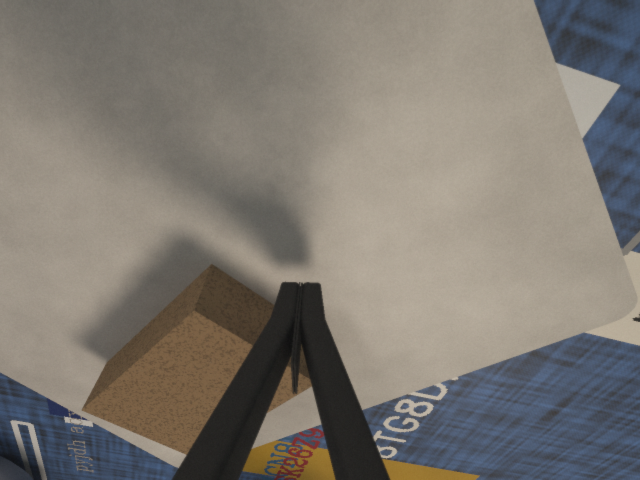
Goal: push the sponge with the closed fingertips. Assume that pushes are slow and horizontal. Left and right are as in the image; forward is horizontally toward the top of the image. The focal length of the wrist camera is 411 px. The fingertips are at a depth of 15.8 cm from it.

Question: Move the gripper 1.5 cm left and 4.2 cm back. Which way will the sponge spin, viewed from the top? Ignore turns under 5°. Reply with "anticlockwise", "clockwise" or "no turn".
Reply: clockwise

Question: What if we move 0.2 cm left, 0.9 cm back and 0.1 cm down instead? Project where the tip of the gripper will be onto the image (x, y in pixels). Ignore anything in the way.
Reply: (297, 310)

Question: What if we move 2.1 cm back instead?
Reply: (302, 334)

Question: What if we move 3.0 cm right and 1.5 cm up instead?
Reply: (383, 329)
